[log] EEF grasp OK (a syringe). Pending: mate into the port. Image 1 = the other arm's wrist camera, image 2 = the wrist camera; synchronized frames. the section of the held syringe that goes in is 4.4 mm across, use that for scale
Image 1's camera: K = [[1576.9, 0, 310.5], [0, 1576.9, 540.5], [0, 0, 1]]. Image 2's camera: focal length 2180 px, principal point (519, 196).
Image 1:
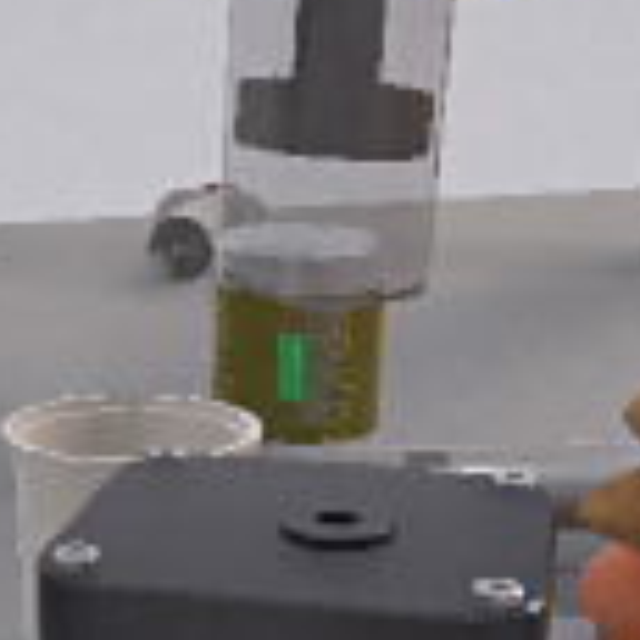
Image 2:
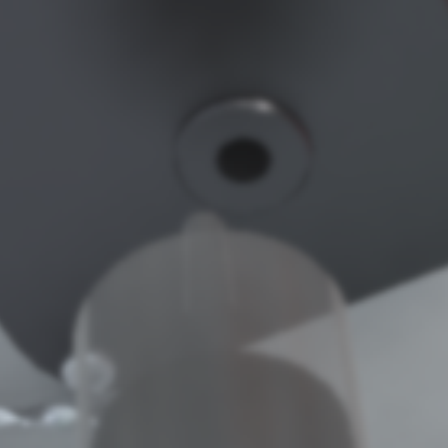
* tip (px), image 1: (312, 421)
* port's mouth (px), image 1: (337, 518)
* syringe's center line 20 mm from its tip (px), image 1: (325, 241)
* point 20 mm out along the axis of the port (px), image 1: (343, 343)
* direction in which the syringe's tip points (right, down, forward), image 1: [-0.07, 0.93, 0.36]
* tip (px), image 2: (203, 228)
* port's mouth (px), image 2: (243, 160)
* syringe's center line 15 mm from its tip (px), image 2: (212, 332)
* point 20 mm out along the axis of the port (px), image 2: (247, 291)
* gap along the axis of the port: 10.6 mm
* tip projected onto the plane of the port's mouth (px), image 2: (203, 161)
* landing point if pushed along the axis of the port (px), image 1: (310, 511)
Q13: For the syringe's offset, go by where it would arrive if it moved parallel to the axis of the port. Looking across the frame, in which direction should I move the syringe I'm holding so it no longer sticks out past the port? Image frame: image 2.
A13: To the right.
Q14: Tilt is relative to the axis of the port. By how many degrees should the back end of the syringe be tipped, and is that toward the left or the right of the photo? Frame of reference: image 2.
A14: 3°, toward the left.
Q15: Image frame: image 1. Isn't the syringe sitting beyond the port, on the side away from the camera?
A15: Yes
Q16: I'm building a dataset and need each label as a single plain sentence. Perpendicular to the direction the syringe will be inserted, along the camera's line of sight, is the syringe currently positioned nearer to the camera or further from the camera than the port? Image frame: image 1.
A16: It is positioned further from the camera.
